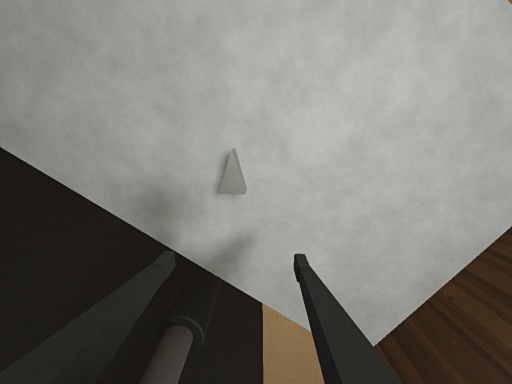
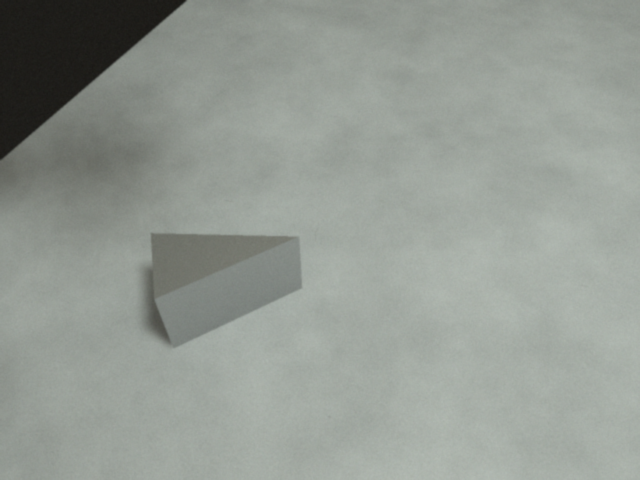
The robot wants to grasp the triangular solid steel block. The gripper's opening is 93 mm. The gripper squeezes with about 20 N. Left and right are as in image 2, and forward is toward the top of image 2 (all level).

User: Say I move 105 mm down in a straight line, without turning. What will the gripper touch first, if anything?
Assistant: Nothing
